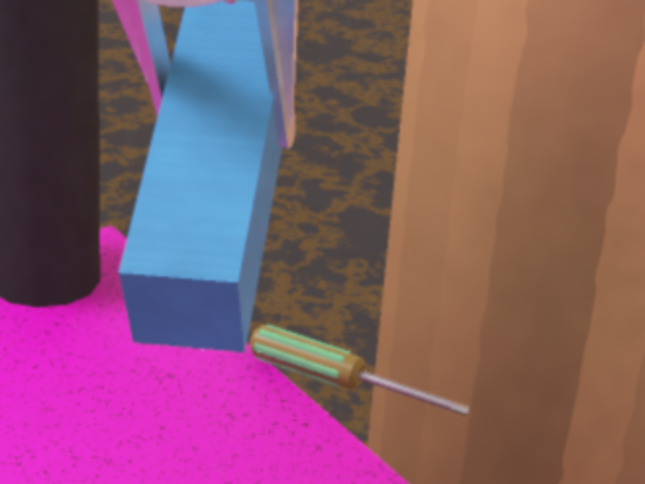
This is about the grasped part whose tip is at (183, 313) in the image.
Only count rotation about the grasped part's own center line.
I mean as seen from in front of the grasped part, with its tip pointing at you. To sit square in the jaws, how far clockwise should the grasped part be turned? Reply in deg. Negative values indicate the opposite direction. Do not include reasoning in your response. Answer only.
-5

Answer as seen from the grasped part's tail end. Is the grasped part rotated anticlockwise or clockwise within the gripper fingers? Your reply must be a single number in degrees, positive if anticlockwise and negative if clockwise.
+5

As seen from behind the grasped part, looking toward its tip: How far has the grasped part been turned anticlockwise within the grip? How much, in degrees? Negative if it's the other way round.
+5
